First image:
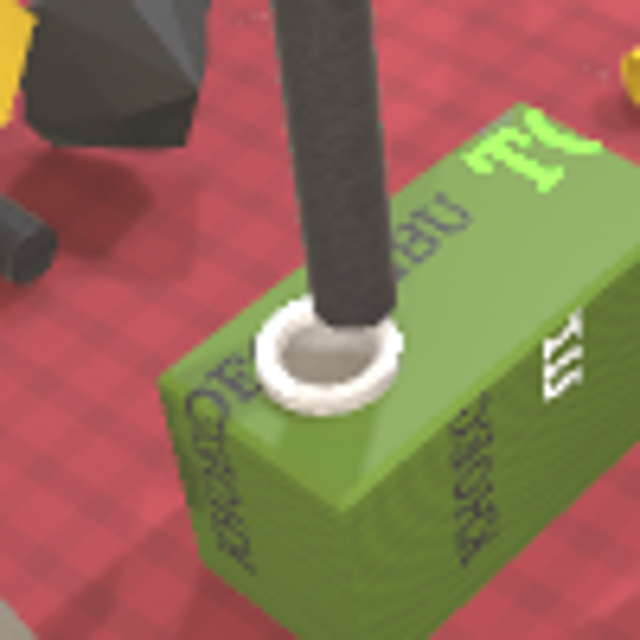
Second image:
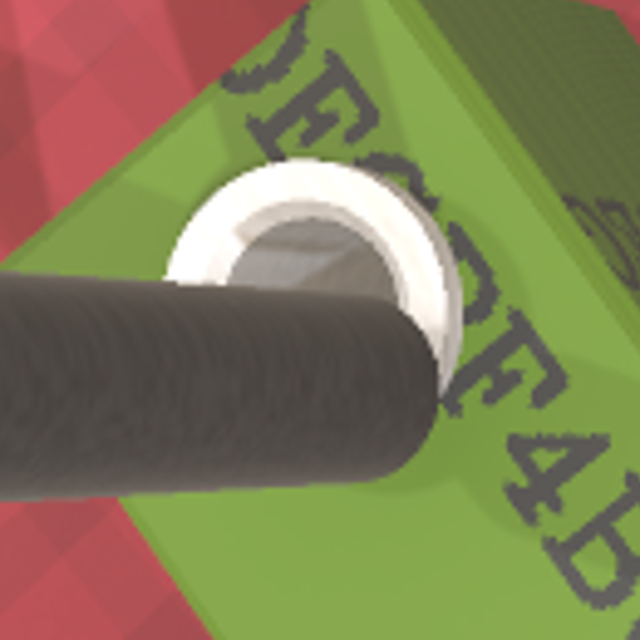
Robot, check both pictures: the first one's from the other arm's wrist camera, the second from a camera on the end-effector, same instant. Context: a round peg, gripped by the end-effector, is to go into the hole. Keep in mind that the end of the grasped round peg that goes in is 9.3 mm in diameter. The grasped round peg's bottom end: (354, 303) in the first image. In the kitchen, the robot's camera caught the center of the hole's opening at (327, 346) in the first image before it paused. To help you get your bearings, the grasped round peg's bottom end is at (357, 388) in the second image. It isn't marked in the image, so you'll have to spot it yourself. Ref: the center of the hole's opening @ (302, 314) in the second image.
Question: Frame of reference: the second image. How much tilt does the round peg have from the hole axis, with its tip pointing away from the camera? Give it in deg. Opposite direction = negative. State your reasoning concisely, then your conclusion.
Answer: If it were straight, the round peg would be seen about 25° from end-on
It's seen about 25° from end-on
Its tail end leans 25 - 25 = 0°
Answer: 0

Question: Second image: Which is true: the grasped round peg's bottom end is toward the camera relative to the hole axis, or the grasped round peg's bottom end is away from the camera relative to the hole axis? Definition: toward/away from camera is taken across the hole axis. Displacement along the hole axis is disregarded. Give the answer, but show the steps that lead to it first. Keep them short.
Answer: The second image: tip at (357, 388), hole at (302, 314)
The first image: tip at (354, 303), hole at (327, 346)
Let g be the gap along the axis, d the offset away from the second image's camera, and s the offset downward in the second image
s ≈ 3.6 mm
In the second image it looks -2.8 mm out along the axis: 0.43 g + 0.9 d - 0.02 s = -2.8
In the first image it looks 4.1 mm out along the axis: 0.69 g - 0.73 d + 0.01 s = 4.1
Solving: g = 1.8 mm, d = -3.9 mm
Answer: Toward
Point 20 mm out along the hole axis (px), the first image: (308, 206)
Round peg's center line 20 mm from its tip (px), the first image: (338, 161)
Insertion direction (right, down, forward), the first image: [-0.01, 0.59, 0.81]
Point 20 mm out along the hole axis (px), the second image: (103, 304)
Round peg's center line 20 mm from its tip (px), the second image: (161, 387)
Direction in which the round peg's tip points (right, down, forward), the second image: [0.23, 0.00, 0.97]
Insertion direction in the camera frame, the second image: [0.23, 0.00, 0.97]
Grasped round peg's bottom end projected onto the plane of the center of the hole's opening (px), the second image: (373, 388)
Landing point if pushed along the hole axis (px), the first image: (356, 315)

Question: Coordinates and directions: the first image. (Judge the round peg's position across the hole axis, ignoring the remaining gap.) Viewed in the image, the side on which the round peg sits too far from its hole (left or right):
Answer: Right

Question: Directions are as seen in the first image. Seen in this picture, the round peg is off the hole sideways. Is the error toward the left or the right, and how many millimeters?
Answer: Toward the right, 3.5 mm
